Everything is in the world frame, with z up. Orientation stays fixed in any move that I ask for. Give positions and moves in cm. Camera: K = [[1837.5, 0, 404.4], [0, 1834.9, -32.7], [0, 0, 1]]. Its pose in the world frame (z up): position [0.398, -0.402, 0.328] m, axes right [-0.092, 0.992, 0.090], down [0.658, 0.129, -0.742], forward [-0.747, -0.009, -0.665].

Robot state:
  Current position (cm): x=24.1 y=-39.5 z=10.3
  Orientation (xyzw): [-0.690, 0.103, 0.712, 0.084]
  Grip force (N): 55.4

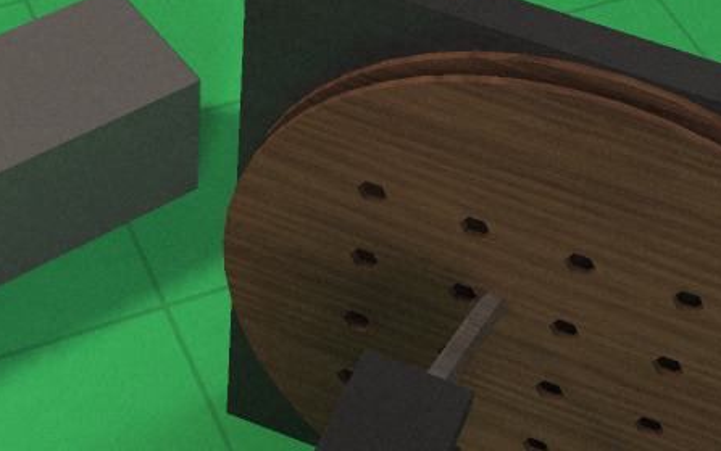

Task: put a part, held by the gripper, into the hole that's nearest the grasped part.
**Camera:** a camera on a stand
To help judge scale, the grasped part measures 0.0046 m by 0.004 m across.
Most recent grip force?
55.4 N
